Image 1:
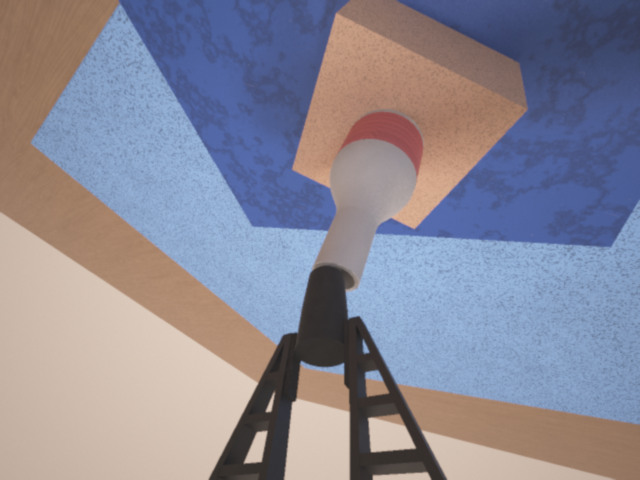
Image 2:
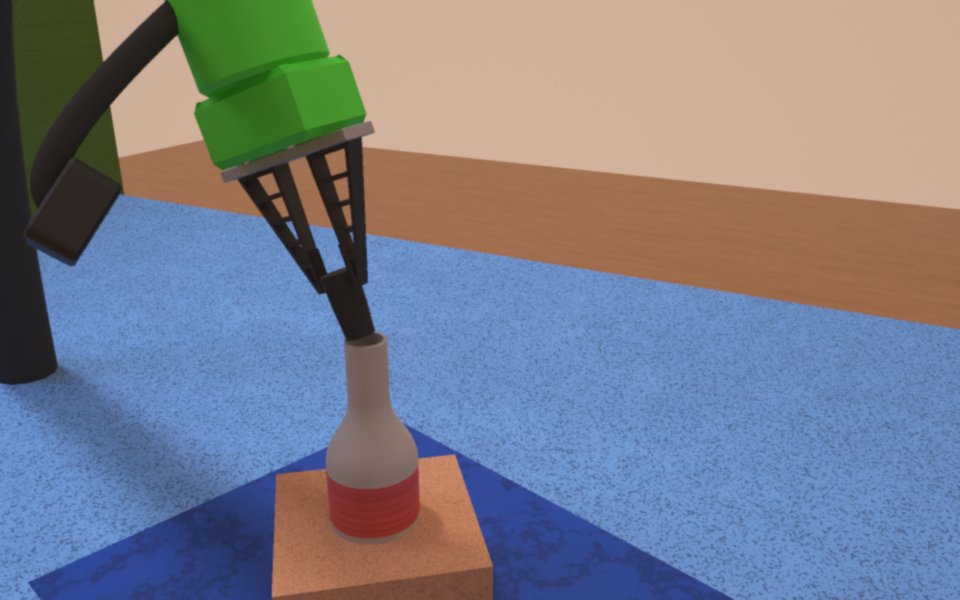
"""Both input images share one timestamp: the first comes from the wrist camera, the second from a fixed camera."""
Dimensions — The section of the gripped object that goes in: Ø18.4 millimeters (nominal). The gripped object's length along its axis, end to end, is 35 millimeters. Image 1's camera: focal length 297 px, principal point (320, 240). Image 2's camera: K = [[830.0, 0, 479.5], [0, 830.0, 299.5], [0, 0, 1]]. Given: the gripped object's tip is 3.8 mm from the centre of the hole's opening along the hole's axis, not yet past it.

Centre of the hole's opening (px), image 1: (334, 277)
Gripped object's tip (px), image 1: (326, 278)
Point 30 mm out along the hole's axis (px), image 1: (312, 338)
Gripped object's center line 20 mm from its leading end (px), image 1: (324, 316)
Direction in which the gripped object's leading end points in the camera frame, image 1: [0.06, -0.63, 0.77]
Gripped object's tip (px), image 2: (360, 335)
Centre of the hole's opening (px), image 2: (365, 339)
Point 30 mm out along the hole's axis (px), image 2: (362, 285)
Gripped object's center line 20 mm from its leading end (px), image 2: (348, 299)
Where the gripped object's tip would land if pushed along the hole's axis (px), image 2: (361, 342)
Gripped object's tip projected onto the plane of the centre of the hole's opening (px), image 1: (329, 271)

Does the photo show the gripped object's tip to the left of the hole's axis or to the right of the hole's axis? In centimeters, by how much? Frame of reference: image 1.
0.3 cm left

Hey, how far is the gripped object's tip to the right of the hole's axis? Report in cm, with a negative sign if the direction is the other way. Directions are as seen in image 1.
-0.3

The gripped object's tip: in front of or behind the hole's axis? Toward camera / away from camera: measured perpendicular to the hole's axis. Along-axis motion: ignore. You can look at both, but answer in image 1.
In front

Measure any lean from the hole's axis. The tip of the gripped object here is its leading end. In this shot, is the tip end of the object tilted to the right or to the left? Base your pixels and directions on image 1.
It's tilted to the left.

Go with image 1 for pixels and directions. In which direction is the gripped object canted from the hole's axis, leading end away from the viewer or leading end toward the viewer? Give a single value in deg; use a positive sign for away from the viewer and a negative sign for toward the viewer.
14

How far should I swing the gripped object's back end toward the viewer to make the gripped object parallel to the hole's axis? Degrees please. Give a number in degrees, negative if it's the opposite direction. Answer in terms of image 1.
-14

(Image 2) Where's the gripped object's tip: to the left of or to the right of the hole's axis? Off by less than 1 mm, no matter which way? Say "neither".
Left

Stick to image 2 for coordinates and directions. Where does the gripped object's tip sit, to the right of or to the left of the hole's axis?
Left

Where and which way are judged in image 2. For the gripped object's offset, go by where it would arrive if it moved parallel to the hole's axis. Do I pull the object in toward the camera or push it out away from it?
Push it out away from the camera, 4 mm.

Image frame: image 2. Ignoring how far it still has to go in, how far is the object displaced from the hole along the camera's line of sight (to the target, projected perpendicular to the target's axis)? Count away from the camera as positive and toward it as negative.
-4 mm
